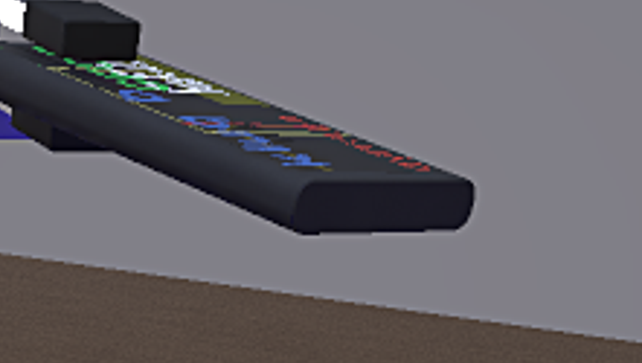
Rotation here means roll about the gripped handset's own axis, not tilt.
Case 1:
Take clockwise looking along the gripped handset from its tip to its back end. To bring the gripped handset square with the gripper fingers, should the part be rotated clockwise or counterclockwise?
counterclockwise
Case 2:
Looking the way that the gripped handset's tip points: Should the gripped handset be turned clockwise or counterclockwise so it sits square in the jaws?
clockwise
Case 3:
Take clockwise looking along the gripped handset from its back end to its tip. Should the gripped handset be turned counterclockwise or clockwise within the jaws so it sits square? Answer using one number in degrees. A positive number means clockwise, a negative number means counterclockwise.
4
